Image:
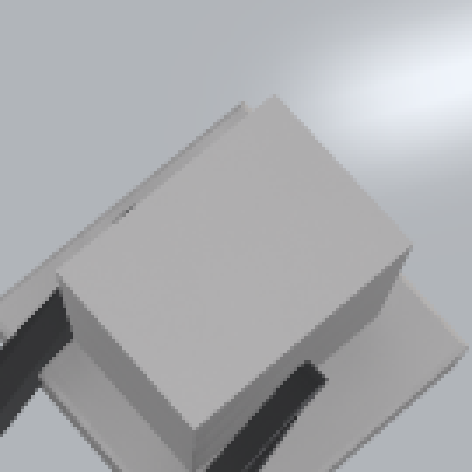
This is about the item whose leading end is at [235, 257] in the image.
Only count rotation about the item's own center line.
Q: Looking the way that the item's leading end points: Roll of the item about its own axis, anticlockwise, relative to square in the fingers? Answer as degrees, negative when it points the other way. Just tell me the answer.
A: +5
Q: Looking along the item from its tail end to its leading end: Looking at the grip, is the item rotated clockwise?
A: No
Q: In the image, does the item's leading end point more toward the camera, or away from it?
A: Toward
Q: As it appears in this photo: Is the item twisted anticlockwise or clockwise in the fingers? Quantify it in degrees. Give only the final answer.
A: Clockwise, 5 deg
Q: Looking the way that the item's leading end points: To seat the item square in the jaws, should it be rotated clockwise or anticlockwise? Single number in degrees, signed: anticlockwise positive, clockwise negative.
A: -5
